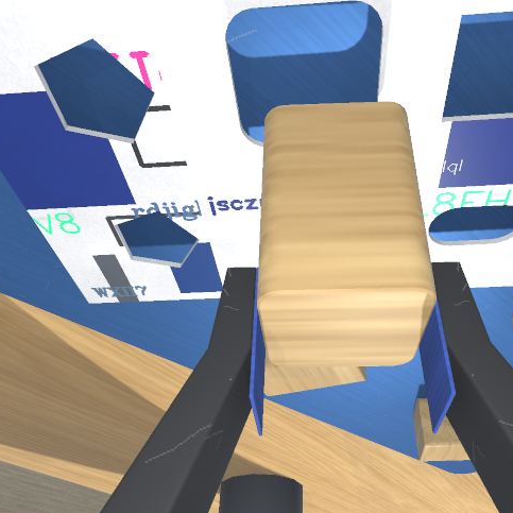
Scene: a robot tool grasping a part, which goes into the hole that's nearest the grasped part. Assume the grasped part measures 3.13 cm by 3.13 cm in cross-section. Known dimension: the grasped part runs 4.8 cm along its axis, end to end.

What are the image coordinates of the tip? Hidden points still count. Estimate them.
[333, 158]
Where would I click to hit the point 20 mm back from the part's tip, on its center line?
[337, 223]
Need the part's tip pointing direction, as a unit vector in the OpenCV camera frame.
[0.00, -0.87, 0.49]
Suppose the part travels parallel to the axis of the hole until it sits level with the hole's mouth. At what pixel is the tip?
[330, 109]
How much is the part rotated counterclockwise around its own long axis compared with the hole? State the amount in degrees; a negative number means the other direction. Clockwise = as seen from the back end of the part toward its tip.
-2
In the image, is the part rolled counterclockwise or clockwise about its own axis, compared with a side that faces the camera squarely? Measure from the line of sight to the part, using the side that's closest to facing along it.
Clockwise
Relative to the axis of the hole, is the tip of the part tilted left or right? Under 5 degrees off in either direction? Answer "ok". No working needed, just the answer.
ok
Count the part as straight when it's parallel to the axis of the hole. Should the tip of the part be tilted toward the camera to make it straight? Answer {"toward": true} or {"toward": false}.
{"toward": false}
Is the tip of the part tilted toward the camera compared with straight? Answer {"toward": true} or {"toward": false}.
{"toward": true}
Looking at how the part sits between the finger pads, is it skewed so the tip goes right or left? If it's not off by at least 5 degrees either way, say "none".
none
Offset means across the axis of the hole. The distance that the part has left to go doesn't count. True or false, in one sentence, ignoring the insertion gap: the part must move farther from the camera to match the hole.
False, it must not move farther from the camera.
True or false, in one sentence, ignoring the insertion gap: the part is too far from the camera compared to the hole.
True, it is too far from the camera.
